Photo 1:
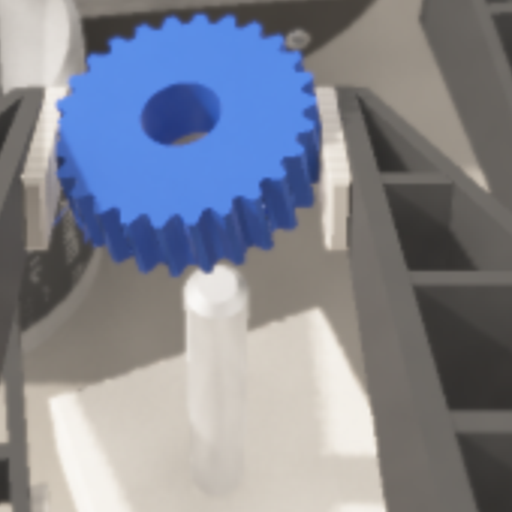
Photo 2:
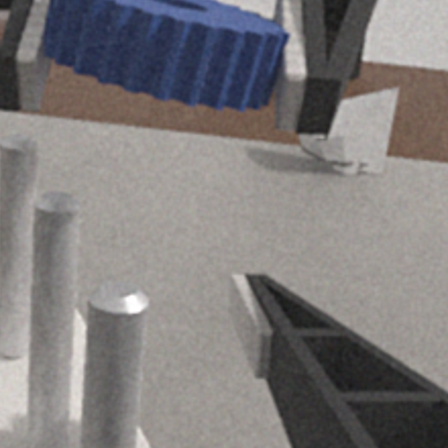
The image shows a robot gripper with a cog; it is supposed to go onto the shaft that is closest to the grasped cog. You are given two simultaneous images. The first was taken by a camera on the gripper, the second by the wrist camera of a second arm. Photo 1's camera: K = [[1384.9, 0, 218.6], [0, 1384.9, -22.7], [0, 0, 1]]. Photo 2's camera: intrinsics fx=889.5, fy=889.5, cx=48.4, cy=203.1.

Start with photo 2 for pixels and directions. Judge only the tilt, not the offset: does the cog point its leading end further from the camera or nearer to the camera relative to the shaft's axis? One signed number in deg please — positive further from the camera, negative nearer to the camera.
0

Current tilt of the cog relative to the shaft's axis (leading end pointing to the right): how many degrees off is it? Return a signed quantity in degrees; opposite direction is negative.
-10

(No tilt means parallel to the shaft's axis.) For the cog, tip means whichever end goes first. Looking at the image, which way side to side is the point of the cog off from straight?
Left

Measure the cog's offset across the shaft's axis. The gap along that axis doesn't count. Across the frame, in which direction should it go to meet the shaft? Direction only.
left

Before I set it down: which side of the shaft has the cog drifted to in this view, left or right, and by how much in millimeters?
Right, 2.4 millimeters

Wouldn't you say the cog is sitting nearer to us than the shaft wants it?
No

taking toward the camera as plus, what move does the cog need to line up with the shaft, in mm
+3.3 mm

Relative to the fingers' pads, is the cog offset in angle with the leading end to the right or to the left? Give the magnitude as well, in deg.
10° left

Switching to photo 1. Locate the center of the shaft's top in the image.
(216, 284)

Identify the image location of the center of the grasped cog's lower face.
(196, 164)

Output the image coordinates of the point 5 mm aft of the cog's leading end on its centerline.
(187, 136)

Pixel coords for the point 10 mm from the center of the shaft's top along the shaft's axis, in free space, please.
(216, 239)

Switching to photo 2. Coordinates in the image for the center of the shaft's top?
(118, 289)

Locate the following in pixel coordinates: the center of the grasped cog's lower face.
(154, 72)

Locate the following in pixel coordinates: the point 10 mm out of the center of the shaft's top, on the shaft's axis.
(123, 219)

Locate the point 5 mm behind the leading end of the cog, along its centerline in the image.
(164, 33)

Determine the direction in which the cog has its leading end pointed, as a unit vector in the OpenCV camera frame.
[-0.21, 0.91, 0.36]

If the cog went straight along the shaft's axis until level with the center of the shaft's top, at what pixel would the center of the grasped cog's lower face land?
(137, 280)

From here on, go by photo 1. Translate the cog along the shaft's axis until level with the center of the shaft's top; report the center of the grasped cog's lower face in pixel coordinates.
(198, 307)
